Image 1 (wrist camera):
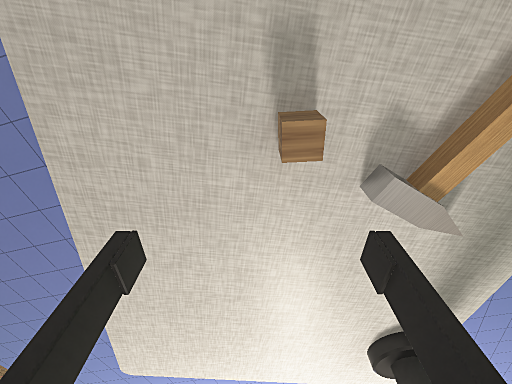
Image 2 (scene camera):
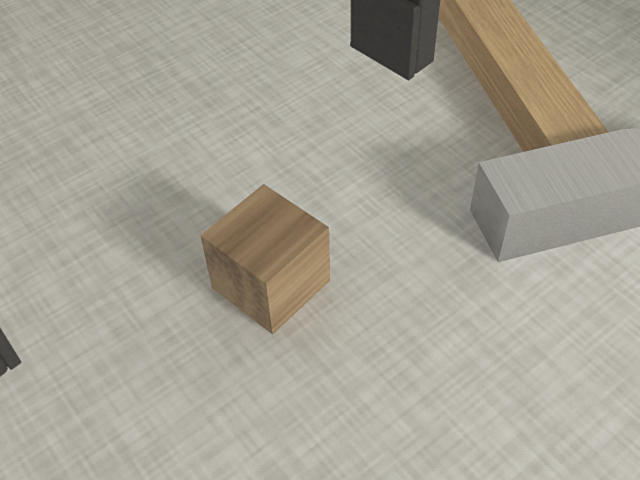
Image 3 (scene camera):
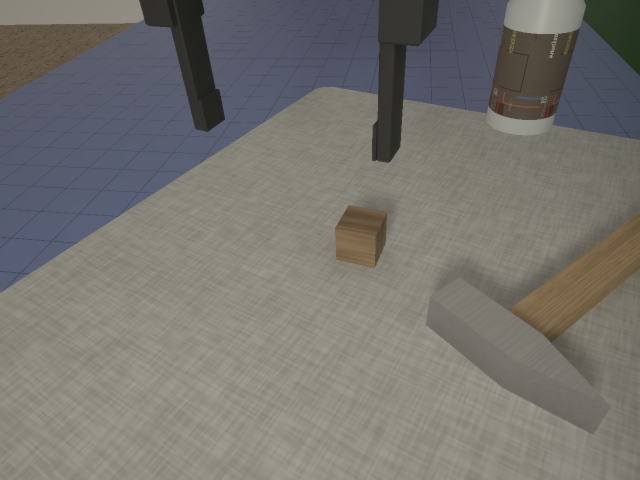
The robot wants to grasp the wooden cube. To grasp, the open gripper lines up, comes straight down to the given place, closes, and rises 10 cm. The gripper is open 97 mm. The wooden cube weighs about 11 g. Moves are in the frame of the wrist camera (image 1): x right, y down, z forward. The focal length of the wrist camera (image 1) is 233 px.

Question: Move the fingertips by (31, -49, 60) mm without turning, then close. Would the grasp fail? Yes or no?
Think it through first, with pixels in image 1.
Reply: Open fingertips: (229, 154) and (367, 154)
Their height above the table: 13 mm
Way in: clear.
The fingers overlap it by 13 mm from their tips.
Width at the pads: 26 mm
Once gripped, the pads press on it head-on.
Weight: about 11 g
Center of mass: (299, 135), 11 mm horizontally from the middle of where it's gripped
The pads can hold that.
Answer: No

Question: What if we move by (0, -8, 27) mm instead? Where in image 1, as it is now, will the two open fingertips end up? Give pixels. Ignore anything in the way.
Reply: (166, 219) and (341, 219)

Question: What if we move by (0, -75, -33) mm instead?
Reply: (87, 15) and (416, 18)
